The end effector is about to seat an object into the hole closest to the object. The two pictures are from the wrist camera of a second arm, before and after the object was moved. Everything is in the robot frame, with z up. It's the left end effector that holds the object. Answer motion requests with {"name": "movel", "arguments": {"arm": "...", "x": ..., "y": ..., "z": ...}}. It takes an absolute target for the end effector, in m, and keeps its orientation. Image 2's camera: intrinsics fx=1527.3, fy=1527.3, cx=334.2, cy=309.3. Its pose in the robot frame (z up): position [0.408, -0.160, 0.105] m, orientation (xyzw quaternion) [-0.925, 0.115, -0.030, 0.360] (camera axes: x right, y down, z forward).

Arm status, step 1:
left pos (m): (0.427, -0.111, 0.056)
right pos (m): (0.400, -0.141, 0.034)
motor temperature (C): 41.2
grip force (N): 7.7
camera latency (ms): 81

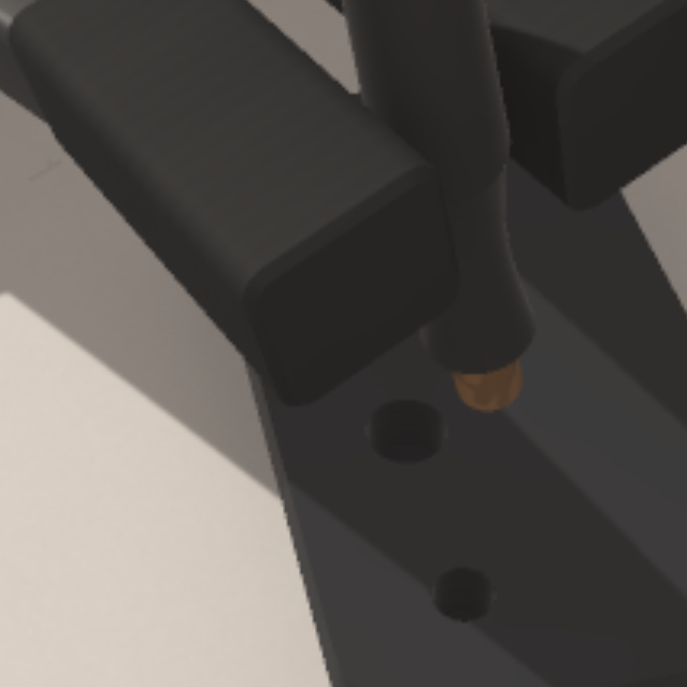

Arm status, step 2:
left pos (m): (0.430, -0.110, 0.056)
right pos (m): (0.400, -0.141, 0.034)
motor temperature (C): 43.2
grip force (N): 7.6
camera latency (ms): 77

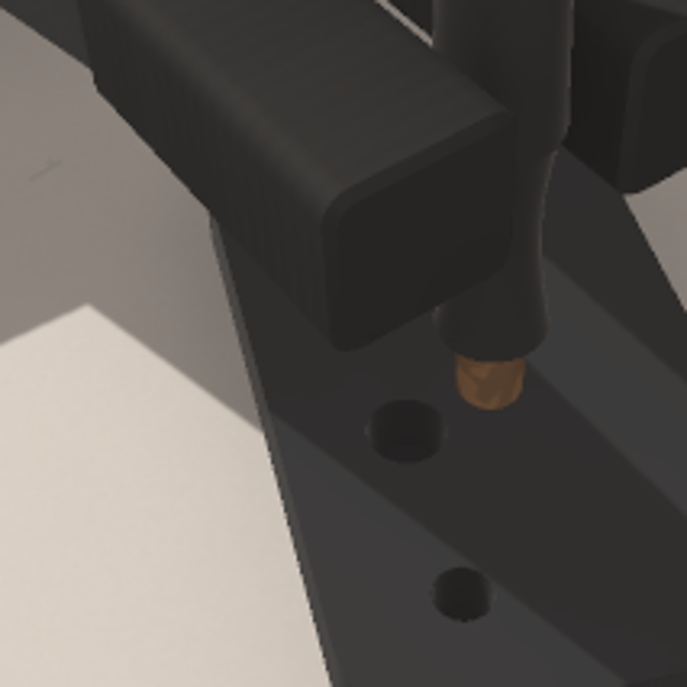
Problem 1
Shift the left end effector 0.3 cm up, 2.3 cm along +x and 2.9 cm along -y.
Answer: {"name": "movel", "arguments": {"arm": "left", "x": 0.453, "y": -0.139, "z": 0.059}}
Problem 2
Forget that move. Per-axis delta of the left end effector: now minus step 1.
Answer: (0.003, 0.001, 0.000)
